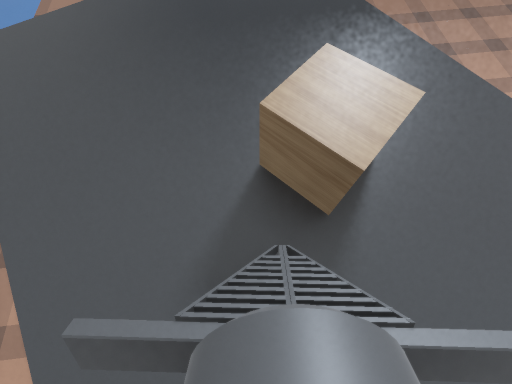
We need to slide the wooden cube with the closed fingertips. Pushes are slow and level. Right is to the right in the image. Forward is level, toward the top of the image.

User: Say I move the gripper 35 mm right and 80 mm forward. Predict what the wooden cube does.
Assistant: It slides along with almost no turn.

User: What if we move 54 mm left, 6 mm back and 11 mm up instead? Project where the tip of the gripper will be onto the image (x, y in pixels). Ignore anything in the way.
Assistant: (156, 257)

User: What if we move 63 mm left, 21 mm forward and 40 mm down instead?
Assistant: (180, 229)

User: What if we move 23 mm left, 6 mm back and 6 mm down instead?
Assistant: (234, 262)

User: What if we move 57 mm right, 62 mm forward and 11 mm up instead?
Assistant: (385, 127)
